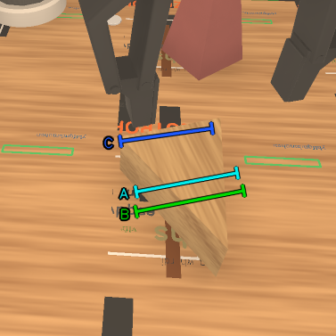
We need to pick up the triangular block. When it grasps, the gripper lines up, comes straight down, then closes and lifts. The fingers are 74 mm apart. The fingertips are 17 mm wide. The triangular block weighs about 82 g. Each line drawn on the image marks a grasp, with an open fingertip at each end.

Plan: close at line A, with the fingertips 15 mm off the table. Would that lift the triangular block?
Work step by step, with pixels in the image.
Open fingertips: [136, 191] and [237, 172]
Way in: clear.
The fingers overlap it by 23 mm from their tips.
Width at the pads: 54 mm
Once gripped, the pads press on it about 20° from head-on.
Weight: about 82 g
Center of mass: [183, 178], 1 mm horizontally from the middle of where it's gripped
The pads can hold that.
Answer: Yes.
